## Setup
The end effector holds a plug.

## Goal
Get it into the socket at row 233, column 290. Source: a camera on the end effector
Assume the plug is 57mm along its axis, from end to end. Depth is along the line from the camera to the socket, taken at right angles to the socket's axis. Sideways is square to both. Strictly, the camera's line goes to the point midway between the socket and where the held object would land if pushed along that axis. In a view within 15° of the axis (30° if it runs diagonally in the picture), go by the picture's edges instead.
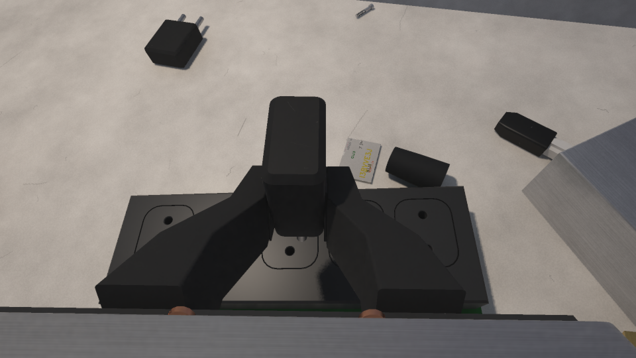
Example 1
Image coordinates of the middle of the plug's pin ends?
(302, 216)
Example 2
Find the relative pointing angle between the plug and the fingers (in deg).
56
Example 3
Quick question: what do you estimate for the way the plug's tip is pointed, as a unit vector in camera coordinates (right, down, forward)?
[0.00, 0.53, 0.85]
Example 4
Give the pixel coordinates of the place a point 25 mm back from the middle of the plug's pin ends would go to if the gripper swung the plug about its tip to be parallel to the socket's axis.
(294, 191)
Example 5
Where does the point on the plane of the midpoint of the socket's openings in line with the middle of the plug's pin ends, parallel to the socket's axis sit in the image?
(312, 244)
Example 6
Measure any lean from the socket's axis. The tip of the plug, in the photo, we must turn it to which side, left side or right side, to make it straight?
right
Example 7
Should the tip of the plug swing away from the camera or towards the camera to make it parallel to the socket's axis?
away
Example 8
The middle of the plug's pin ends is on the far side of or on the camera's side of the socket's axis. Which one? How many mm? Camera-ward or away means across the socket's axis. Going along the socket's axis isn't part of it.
10 mm to the camera's side
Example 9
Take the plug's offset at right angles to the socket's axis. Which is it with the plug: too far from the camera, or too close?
Too close to the camera, 10 mm.
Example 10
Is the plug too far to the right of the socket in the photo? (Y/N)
Y
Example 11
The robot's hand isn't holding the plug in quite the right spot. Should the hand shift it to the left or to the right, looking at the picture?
It should shift it to the left.
